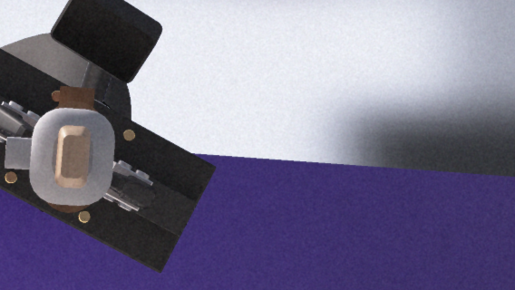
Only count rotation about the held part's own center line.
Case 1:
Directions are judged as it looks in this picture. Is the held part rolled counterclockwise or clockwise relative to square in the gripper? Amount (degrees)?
24.7 deg counterclockwise

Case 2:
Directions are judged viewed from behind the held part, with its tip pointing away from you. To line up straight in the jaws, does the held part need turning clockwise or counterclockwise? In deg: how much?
24.7 deg counterclockwise

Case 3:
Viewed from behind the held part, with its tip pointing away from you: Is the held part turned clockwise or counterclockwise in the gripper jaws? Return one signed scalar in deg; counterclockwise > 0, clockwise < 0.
-24.7
